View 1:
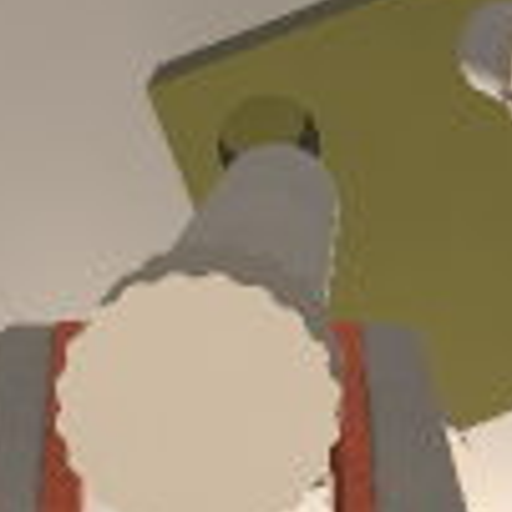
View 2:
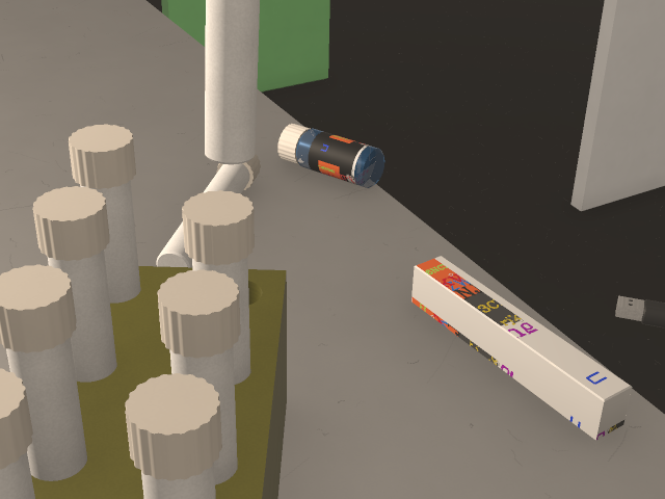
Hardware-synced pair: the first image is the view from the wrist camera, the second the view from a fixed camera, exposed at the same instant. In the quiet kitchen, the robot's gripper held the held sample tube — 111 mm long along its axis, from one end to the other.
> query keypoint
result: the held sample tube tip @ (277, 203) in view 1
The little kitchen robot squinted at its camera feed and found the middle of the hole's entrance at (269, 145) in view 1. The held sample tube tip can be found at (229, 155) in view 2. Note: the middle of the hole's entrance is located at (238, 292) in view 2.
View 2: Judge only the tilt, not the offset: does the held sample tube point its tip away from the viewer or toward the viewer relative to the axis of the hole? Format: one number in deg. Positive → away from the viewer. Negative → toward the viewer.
-4.6

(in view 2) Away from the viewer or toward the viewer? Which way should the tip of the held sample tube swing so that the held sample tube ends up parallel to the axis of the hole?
Away

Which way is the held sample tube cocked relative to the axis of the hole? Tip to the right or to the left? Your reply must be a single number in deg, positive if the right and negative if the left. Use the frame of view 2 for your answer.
-2.9

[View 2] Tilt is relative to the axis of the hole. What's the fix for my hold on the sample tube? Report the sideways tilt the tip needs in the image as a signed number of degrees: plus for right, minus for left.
2.9°

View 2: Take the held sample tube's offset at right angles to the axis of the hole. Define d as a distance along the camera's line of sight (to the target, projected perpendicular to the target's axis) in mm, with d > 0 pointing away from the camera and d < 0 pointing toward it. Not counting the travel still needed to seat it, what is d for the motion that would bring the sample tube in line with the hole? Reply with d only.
-1.6

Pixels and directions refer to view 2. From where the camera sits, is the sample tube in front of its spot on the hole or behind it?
behind
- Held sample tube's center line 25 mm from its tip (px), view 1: (266, 231)
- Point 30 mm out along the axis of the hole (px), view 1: (276, 167)
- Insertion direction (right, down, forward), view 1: [0.00, 0.06, 1.00]
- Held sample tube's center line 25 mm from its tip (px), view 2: (231, 85)
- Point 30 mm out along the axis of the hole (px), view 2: (235, 222)
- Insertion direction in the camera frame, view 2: [-0.02, 0.85, 0.53]
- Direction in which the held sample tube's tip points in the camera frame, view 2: [-0.06, 0.89, 0.46]
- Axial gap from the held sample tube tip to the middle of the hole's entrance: 55.4 mm
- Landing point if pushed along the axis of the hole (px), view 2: (234, 290)
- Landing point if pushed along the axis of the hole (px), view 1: (264, 156)

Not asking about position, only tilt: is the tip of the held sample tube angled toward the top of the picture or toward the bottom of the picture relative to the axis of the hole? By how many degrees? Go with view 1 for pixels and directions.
0.3 deg down
